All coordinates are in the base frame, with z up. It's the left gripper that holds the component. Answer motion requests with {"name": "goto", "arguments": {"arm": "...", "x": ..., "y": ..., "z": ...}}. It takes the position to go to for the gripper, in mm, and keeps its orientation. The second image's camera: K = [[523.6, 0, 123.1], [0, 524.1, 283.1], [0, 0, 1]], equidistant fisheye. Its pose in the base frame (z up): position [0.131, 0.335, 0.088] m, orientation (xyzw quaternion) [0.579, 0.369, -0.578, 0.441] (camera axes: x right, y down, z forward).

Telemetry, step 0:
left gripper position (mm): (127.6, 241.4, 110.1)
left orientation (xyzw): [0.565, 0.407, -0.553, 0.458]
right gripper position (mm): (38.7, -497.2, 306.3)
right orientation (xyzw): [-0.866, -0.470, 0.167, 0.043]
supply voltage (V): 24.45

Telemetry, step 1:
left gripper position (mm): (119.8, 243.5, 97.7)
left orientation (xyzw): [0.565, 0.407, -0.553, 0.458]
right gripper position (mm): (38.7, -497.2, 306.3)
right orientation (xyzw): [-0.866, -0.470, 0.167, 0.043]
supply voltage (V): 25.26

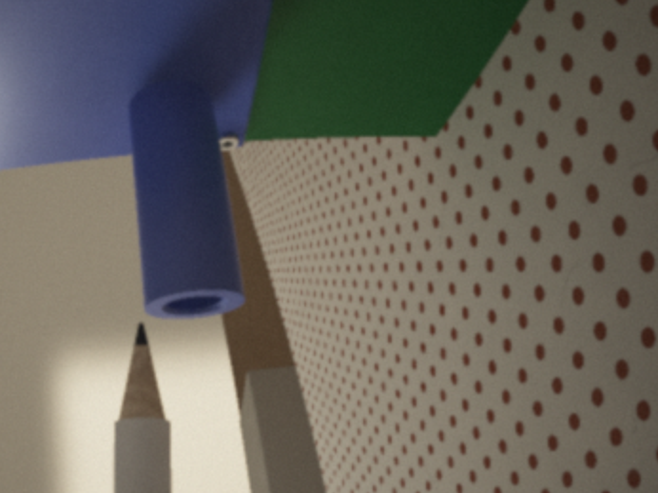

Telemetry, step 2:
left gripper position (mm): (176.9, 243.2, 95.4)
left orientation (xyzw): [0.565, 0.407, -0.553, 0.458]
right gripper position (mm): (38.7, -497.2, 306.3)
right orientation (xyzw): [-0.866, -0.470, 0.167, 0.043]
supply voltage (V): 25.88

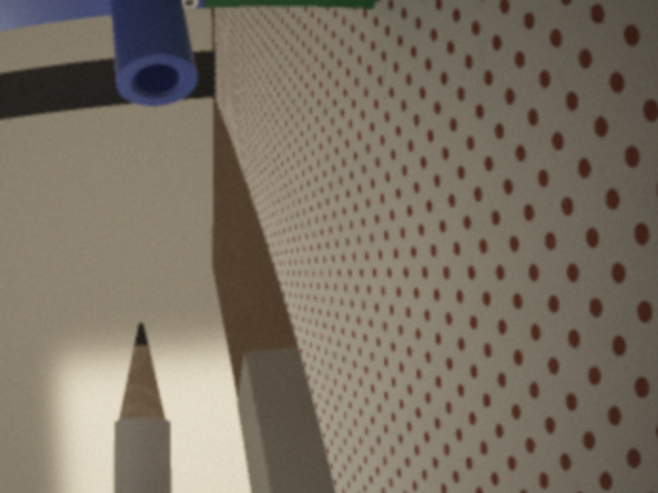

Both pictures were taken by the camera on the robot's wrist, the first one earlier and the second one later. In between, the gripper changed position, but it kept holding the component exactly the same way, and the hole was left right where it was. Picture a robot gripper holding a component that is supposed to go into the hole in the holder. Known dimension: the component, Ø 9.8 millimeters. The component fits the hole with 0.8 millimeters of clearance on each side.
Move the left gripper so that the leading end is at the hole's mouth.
{"name": "goto", "arguments": {"arm": "left", "x": 115.4, "y": 237.1, "z": 87.1}}
